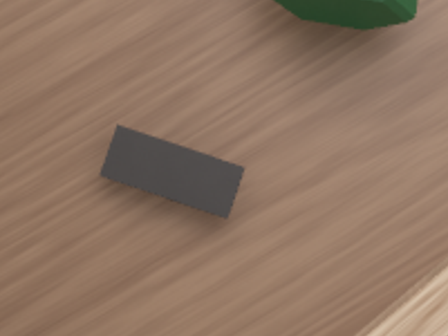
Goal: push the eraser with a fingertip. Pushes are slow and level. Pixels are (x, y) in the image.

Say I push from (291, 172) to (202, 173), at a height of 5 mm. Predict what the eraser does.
It slides along with almost no turn.
